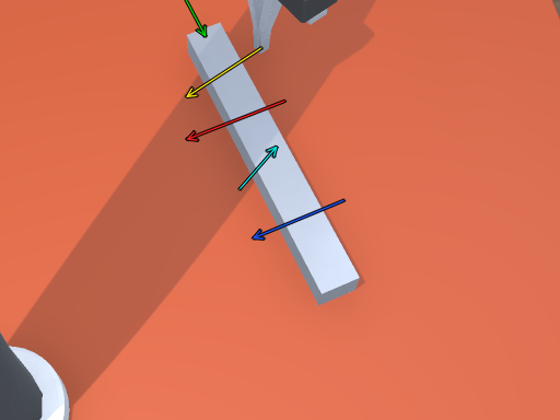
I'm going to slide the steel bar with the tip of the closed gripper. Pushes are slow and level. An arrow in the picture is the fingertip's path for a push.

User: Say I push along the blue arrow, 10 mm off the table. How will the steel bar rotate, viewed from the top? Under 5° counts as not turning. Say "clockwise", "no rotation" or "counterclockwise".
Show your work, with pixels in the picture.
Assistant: The push goes from [343, 200] to [253, 237].
In the picture, it goes mostly left.
The center of mass is at [266, 155].
The push's line passes below the center of mass.
Pushing left, below the center of mass, turns it clockwise.
Answer: clockwise
